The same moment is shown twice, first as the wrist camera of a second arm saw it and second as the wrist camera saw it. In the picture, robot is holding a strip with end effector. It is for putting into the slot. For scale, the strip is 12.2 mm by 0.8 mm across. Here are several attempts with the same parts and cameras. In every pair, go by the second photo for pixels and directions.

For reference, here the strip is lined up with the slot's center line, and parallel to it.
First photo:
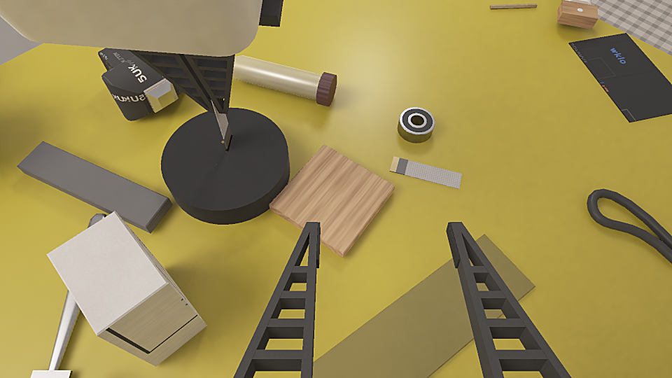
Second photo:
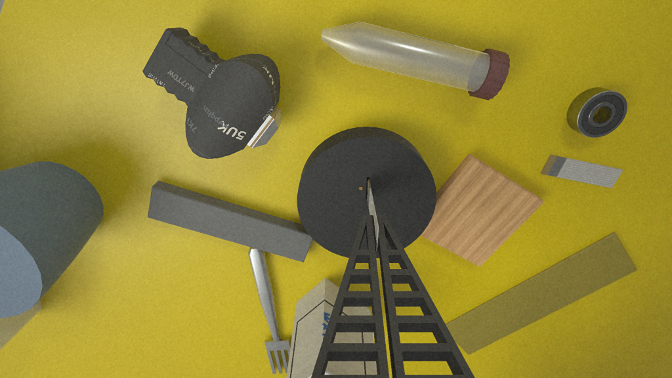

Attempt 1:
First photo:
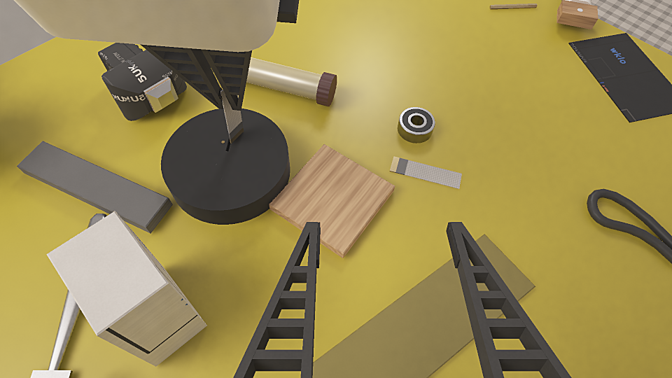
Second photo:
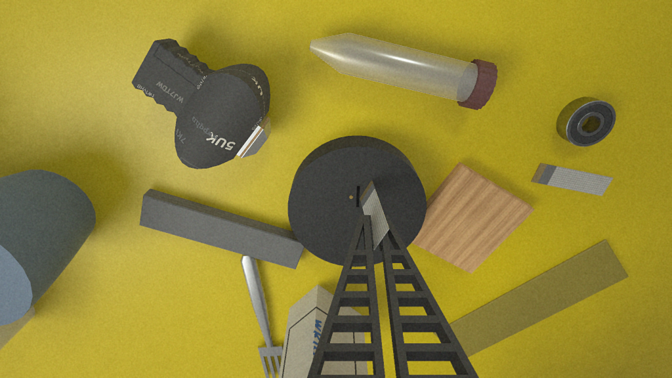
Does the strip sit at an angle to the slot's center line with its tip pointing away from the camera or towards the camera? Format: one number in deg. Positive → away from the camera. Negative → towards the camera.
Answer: -1

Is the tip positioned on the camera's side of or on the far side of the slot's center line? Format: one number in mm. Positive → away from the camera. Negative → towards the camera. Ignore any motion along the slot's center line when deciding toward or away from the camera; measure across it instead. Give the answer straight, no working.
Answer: -4

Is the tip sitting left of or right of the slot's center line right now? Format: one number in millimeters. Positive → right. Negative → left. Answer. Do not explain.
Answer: +5

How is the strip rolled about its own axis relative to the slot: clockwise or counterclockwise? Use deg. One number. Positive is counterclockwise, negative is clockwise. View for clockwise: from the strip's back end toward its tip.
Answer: -28
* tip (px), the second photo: (366, 189)
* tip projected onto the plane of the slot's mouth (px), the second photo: (366, 189)

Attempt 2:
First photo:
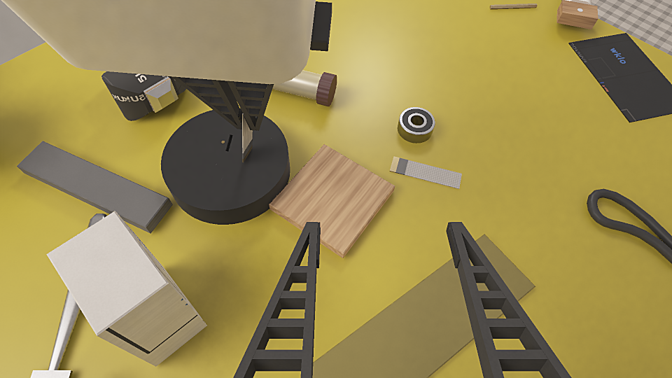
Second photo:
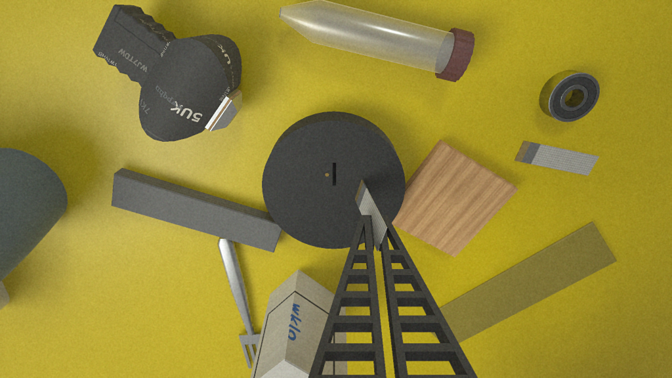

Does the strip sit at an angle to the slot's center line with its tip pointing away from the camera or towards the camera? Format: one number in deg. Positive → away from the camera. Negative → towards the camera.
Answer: -1

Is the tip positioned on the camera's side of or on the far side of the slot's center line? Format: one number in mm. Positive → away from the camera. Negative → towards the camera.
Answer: +10

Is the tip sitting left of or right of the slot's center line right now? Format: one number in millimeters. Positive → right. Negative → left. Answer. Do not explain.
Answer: +12

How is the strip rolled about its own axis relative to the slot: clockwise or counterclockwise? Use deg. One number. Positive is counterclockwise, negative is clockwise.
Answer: -16
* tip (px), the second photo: (358, 189)
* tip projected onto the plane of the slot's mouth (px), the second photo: (358, 189)

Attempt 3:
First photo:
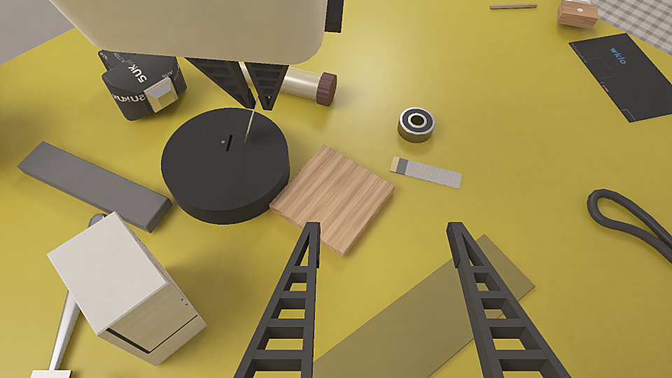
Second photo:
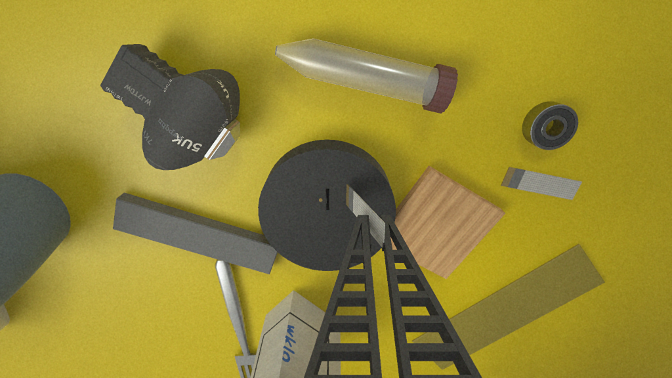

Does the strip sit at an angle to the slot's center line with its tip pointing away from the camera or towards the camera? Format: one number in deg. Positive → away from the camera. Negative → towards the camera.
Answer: +1

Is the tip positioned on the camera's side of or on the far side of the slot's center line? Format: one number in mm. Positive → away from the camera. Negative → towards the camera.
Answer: -5

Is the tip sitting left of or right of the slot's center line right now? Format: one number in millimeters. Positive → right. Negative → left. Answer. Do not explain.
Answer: +11

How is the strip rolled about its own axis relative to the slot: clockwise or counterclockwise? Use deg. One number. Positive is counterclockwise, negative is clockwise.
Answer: 0
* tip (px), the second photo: (347, 194)
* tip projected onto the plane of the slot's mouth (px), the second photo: (346, 192)

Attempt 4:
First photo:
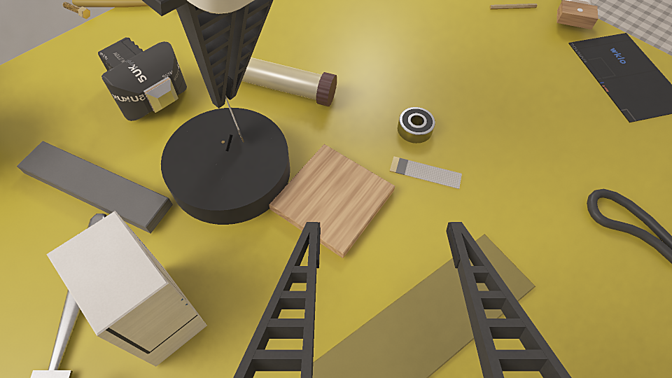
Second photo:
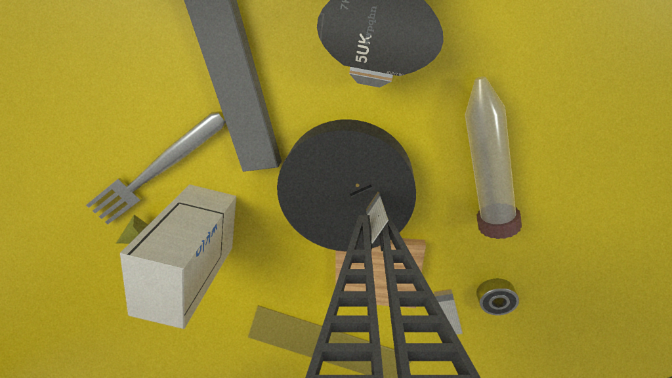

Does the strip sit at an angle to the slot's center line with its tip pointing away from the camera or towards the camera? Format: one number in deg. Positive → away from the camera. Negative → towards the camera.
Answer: +15

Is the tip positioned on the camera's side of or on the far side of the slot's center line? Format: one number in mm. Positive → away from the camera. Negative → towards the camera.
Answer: +4

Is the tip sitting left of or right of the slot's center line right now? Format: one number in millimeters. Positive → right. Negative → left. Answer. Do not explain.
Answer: +7

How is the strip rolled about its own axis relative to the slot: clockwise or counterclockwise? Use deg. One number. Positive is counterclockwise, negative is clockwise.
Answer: +29
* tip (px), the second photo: (372, 200)
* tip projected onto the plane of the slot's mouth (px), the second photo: (372, 198)
